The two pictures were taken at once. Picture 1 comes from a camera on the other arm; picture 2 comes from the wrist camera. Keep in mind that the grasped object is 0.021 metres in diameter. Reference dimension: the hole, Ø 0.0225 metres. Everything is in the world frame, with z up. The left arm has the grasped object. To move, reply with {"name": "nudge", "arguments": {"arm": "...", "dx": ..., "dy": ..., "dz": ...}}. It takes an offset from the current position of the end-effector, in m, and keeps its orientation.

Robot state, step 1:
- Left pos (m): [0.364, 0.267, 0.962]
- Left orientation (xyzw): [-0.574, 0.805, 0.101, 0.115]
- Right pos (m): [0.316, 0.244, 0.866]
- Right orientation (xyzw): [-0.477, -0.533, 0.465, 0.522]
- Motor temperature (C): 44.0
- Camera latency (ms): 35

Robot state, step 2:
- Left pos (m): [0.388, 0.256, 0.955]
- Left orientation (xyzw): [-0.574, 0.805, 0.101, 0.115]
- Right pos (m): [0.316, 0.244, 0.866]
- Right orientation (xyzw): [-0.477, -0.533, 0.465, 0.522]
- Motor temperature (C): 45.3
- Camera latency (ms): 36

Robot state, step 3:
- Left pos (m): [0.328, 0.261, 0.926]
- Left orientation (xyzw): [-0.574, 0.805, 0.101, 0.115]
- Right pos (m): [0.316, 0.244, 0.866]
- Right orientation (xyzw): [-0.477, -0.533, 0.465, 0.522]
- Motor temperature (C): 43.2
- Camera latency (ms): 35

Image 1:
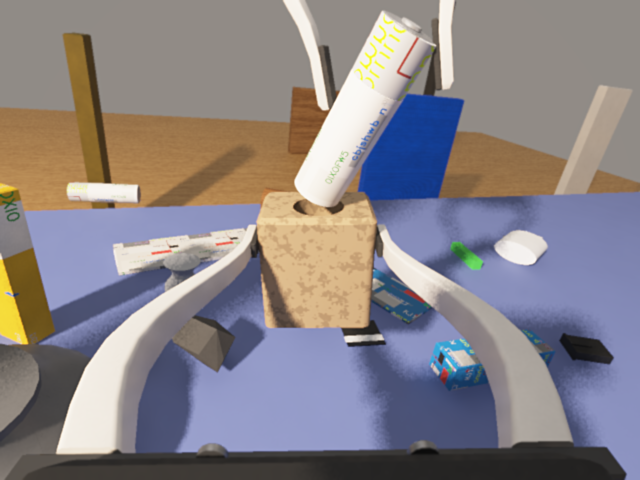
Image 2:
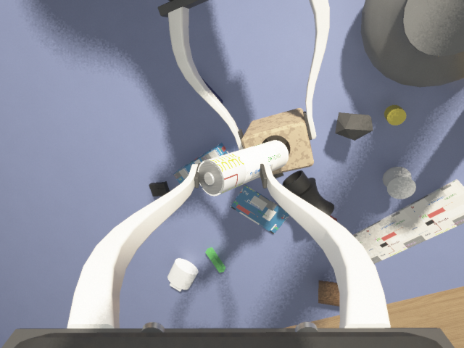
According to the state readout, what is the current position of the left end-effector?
[0.328, 0.261, 0.926]
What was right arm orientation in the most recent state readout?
[-0.477, -0.533, 0.465, 0.522]
